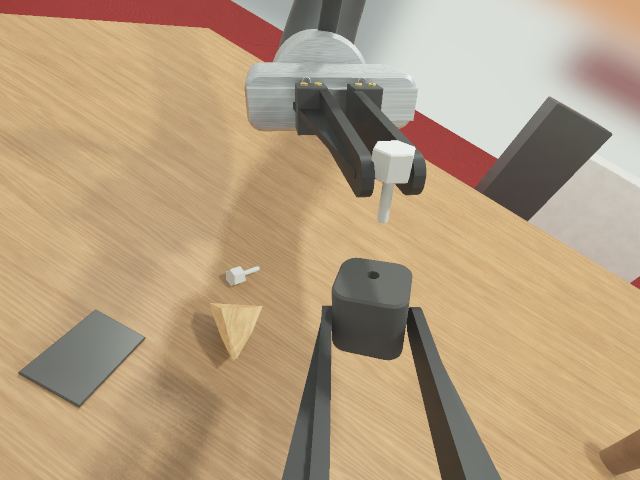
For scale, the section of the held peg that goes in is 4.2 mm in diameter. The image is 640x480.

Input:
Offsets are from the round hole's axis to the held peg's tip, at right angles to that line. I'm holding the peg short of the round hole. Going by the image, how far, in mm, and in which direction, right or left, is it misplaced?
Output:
2.0 mm, right

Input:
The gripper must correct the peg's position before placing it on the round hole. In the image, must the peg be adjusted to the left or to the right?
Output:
To the left

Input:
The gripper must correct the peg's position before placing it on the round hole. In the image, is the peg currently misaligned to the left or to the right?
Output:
To the right

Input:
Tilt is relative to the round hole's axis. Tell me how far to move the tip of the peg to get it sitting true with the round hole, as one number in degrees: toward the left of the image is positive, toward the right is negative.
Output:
-4°

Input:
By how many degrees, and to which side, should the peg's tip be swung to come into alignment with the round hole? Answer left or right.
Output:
4 degrees, right

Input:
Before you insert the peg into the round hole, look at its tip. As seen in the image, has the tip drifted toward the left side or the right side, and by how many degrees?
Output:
The left side, 4 degrees

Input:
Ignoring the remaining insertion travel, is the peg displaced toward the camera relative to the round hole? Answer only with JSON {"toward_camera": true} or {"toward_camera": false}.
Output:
{"toward_camera": true}

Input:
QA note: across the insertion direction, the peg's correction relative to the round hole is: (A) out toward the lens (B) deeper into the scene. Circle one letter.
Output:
B

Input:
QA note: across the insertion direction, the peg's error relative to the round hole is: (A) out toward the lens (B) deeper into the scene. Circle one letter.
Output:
A

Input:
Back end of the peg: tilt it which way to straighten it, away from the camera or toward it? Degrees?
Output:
Away from the camera, 3°
